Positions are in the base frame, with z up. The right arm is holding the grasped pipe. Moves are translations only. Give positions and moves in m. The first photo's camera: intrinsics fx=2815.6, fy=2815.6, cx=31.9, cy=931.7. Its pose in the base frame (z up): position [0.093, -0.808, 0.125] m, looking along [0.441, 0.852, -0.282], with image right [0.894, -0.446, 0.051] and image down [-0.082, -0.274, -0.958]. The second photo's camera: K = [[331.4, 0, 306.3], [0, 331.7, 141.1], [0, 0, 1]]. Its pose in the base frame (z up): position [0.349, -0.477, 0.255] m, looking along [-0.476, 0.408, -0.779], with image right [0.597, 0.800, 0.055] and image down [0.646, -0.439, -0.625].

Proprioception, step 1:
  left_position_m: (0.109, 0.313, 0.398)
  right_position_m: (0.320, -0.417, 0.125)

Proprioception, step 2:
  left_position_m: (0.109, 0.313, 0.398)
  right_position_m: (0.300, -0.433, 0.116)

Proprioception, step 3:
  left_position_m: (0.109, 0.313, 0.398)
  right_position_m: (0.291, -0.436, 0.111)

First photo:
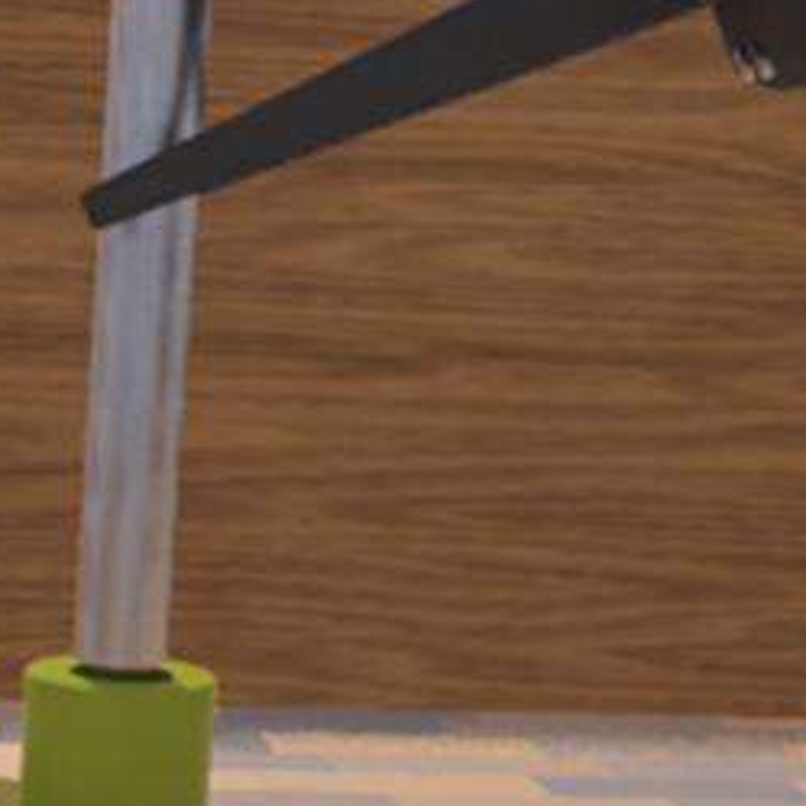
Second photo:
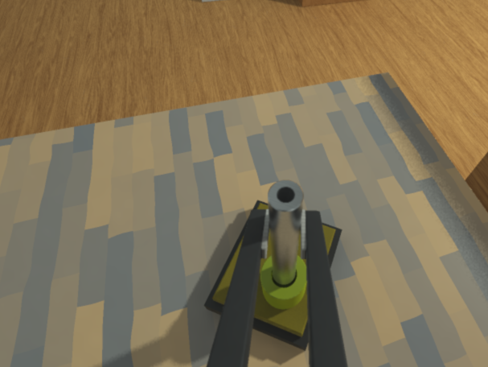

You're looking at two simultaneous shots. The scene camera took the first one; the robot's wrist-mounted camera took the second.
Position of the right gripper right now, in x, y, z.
(0.291, -0.436, 0.111)

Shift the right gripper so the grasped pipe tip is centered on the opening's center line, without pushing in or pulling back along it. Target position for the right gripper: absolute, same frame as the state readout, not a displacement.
(0.291, -0.436, 0.111)

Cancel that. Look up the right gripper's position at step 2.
(0.300, -0.433, 0.116)
